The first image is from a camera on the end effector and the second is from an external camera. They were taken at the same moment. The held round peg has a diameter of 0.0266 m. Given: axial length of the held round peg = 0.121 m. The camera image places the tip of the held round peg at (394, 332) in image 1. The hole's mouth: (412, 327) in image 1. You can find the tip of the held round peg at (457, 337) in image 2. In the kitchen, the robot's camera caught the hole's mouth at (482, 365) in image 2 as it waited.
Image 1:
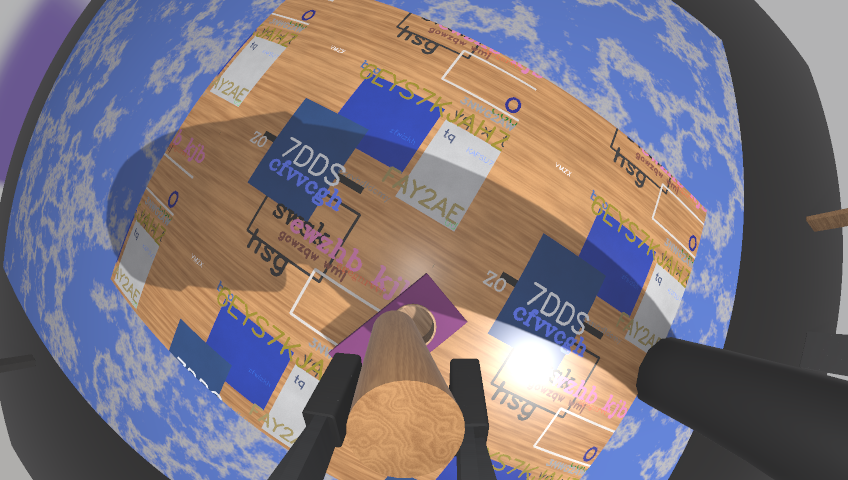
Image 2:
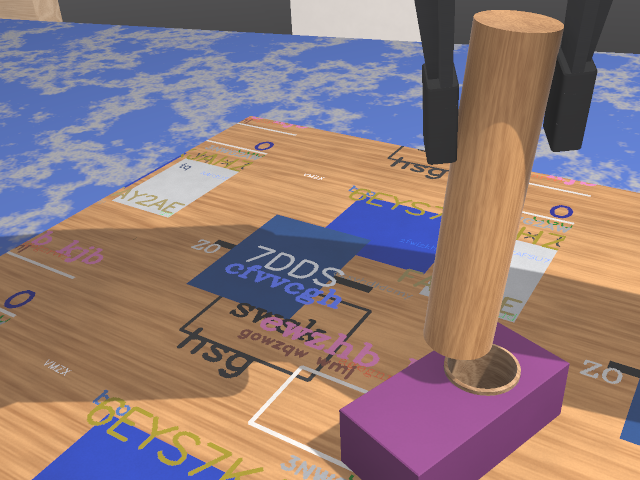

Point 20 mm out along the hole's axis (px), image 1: (412, 333)
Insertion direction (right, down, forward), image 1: [-0.02, 0.10, 0.99]
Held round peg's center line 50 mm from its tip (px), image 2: (478, 226)
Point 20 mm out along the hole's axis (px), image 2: (486, 325)
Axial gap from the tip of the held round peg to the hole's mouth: 14.9 mm
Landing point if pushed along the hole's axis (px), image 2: (455, 366)
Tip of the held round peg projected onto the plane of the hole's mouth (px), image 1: (396, 327)

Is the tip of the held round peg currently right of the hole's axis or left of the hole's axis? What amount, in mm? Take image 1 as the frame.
Left, 10.7 mm

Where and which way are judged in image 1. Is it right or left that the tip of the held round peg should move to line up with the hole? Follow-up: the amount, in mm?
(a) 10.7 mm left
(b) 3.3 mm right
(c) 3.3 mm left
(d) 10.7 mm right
d

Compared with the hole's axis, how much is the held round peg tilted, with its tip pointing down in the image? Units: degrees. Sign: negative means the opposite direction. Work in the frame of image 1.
0

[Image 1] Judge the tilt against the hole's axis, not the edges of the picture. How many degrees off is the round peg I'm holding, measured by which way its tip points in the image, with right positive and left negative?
-5°

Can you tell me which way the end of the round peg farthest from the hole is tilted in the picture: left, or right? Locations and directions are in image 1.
Right

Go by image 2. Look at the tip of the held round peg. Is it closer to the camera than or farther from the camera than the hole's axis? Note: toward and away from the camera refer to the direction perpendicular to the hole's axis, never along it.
Closer

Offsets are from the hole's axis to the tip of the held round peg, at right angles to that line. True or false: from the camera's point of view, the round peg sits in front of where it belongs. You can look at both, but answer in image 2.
True
